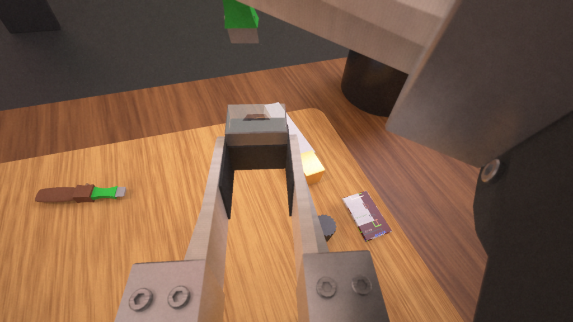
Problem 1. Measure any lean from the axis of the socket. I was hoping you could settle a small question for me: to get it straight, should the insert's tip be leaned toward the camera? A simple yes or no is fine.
Yes
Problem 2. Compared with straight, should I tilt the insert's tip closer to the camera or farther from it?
Closer to the camera.
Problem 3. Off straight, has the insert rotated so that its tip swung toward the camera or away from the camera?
Away from the camera
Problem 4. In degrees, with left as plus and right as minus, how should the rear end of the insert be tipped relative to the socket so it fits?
-6°
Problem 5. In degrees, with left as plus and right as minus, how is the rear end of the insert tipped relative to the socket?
+6°
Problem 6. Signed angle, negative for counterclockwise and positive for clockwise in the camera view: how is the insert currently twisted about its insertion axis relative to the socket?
6°
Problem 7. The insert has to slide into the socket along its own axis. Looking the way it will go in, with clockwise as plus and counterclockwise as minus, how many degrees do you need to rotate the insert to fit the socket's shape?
-6°
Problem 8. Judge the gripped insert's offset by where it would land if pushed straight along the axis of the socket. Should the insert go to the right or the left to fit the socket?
It should go to the right.
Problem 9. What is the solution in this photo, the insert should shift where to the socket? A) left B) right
B
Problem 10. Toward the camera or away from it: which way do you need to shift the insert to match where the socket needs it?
Toward
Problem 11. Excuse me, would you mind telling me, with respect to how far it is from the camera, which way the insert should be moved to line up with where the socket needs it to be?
Nearer the camera
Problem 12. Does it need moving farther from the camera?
No.
